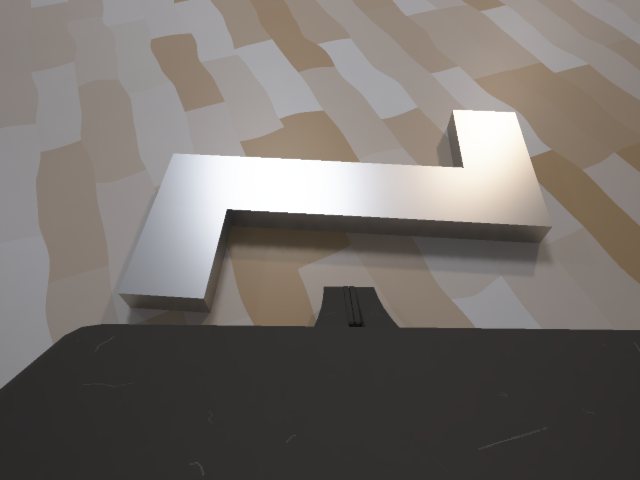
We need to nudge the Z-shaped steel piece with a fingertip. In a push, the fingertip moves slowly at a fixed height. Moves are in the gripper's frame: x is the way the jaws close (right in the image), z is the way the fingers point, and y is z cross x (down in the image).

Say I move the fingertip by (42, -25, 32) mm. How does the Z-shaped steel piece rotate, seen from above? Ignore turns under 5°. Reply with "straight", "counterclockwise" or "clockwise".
counterclockwise

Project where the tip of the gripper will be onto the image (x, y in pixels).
(446, 206)

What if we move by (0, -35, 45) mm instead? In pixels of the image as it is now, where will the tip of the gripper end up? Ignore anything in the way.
(344, 175)
